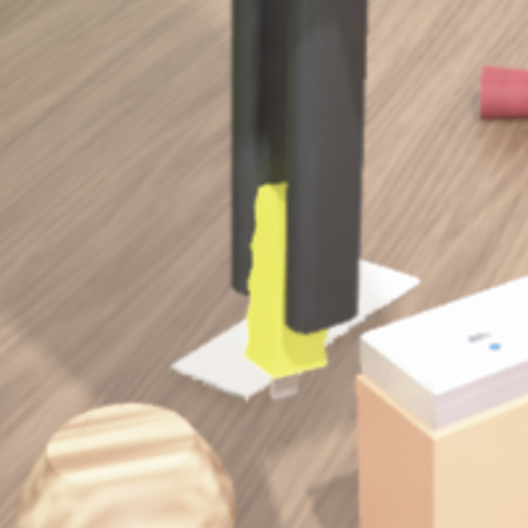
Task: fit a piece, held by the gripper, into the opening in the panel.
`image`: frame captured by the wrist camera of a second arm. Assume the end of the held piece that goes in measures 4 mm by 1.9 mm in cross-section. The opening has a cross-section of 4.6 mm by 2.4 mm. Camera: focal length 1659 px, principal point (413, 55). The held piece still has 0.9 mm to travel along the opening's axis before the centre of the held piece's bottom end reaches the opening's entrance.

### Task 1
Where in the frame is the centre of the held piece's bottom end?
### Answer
(281, 393)
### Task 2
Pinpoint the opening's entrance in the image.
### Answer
(478, 336)
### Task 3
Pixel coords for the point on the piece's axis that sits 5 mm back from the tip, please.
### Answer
(284, 360)
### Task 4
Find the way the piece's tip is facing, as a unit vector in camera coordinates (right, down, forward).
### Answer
[-0.10, 0.96, 0.26]
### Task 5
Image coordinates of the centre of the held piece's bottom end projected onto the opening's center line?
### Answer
(478, 330)
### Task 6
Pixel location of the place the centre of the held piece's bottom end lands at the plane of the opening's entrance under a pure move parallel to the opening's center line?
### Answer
(282, 399)
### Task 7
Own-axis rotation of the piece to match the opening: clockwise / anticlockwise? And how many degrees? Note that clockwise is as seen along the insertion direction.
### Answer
Unclear from this view: somewhere between 40° clockwise and 3° anticlockwise. A closer look or another angle would help.
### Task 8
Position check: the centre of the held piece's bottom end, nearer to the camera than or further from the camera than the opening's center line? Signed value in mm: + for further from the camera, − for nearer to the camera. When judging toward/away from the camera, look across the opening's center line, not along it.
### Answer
-16.2
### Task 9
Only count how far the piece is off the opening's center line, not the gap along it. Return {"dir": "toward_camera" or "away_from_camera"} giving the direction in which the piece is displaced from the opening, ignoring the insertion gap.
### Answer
{"dir": "toward_camera"}
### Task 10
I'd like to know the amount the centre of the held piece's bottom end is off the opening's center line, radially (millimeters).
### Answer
32.5
